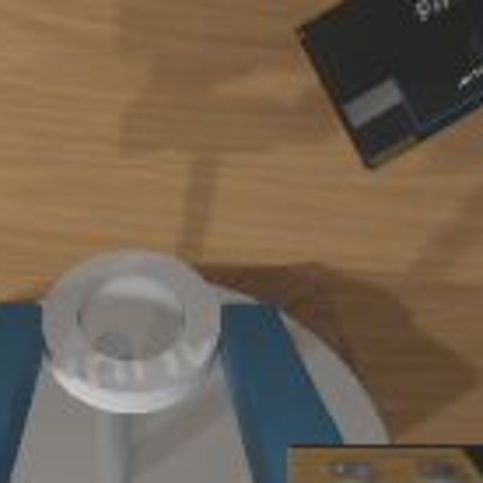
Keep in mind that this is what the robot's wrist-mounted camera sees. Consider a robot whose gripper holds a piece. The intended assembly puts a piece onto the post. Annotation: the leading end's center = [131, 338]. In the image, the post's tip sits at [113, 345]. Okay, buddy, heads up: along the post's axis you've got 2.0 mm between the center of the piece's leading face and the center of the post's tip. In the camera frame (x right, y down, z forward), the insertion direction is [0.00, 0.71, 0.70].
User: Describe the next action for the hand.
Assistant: It's lined up and straight, so guide it straight on.

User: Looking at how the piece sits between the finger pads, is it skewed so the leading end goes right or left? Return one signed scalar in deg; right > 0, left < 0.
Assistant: 0

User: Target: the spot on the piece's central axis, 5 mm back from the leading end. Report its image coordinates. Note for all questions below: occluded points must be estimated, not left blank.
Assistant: [131, 321]

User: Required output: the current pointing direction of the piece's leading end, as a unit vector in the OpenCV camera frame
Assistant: [0.00, 0.71, 0.70]

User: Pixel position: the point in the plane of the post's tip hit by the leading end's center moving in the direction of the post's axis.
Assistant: [131, 345]
